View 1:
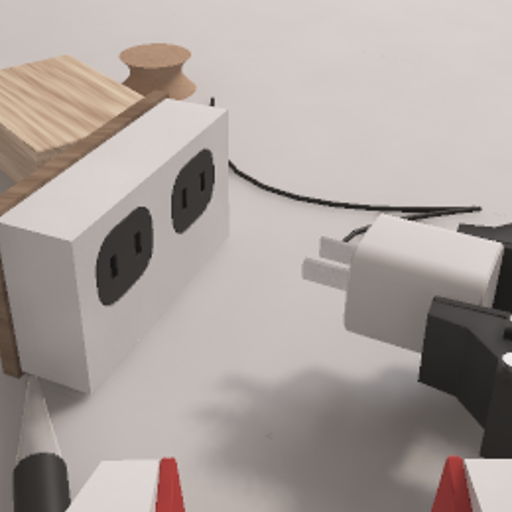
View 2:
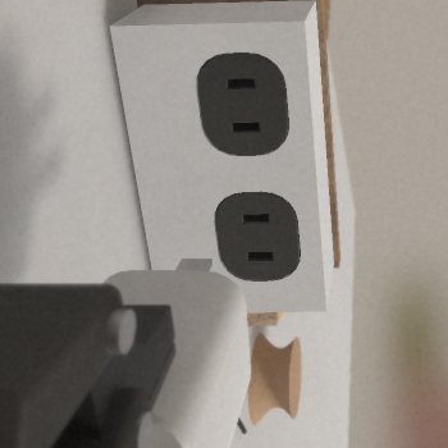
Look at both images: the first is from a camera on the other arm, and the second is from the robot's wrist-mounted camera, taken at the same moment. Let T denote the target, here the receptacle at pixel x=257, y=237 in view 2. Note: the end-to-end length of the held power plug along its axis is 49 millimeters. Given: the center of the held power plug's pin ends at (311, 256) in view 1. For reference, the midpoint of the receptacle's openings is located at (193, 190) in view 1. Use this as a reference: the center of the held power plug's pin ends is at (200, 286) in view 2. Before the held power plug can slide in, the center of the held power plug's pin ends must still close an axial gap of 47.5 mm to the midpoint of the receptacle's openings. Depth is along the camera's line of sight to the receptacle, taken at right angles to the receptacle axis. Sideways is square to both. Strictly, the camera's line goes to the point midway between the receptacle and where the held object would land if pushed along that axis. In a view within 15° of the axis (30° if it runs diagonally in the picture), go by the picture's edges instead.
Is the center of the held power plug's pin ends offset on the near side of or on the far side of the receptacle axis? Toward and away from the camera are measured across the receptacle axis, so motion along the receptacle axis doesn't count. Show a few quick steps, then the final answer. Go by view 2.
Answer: View 2: tip at (200, 286), receptacle at (257, 237)
View 1: tip at (311, 256), receptacle at (193, 190)
Let g be the gap along the axis, d the offset away from view 2's camera, and s the offset to the right in view 2
s ≈ -8.6 mm
In view 2 it looks 13.0 mm out along the axis: 0.58 g + 0.82 d + 0.03 s = 13.0
In view 1 it looks 36.6 mm out along the axis: 0.91 g + 0.41 d - 0.06 s = 36.6
Solving: g = 47.5 mm, d = -17.4 mm
So: near side
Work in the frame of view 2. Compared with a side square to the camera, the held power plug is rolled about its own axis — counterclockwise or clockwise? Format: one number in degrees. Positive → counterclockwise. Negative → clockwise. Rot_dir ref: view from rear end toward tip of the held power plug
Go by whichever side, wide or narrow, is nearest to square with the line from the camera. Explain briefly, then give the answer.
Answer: Across its tip, its midline runs from (185, 286) to (215, 286)
Square to the camera, that would run from (186, 280) to (214, 292)
So it's rolled about 27° counterclockwise
So: 27
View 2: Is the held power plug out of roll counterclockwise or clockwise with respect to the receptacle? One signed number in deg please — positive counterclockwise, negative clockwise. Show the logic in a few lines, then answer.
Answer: Across its tip, its midline runs from (185, 286) to (215, 286)
Matched to the receptacle, that would run from (185, 287) to (215, 286)
So it's rolled about 2° clockwise
So: -2
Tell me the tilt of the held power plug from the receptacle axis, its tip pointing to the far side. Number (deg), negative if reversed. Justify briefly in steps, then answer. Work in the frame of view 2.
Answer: If it were straight, the held power plug would be seen about 40° from end-on
It's seen about 38° from end-on
Its rear end leans 40 - 38 = 2° to the near side, so its tip points to the far side
So: 2
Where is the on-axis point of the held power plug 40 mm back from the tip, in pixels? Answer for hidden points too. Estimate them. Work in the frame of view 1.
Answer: (451, 295)
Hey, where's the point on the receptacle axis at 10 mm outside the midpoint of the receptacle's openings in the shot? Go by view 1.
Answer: (221, 197)
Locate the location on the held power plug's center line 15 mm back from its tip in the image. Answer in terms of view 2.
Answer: (176, 334)
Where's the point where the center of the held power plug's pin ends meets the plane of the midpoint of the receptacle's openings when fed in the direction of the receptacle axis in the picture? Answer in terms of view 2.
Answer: (248, 178)
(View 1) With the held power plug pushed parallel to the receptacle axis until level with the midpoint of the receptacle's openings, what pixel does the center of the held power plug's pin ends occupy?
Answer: (164, 221)
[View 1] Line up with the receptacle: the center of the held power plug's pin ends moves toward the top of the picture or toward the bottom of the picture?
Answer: up
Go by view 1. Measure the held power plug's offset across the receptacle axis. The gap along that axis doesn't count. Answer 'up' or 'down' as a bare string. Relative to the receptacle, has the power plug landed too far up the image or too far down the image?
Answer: down
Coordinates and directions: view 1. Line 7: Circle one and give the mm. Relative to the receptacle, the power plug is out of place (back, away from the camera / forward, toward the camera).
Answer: Forward, toward the camera, 15.7 mm
